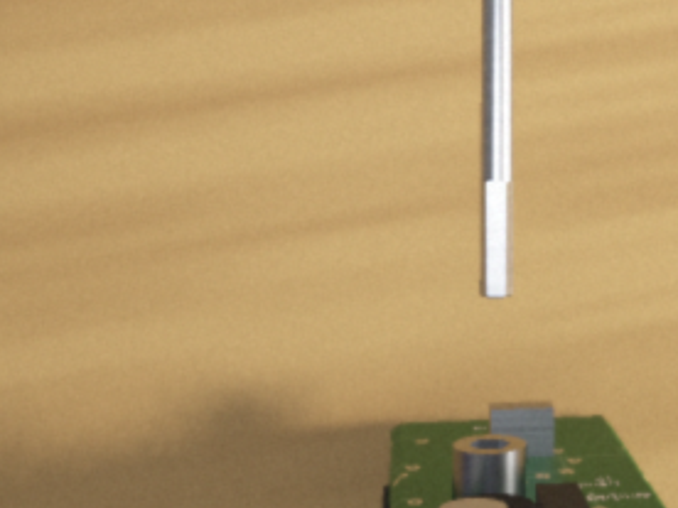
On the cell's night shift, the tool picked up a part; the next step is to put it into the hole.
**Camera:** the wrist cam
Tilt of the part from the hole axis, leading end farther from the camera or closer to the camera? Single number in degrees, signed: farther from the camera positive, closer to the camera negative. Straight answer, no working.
-3

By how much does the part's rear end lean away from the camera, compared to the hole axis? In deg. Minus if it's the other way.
3

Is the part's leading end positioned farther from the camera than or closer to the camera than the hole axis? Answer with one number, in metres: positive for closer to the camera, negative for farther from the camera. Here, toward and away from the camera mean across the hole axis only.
0.0046

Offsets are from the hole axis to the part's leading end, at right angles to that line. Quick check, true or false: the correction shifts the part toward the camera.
False

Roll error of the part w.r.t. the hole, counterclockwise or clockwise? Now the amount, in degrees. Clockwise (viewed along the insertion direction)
Hard to tell from this view: somewhere between 13° clockwise and 21° counterclockwise. I'd look again from closer, or from another side.
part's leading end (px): [496, 296]
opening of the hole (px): [489, 444]
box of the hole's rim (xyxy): [469, 438, 510, 449]
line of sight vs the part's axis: 85°
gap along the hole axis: 0.0132 m
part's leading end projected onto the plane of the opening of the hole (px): [494, 457]
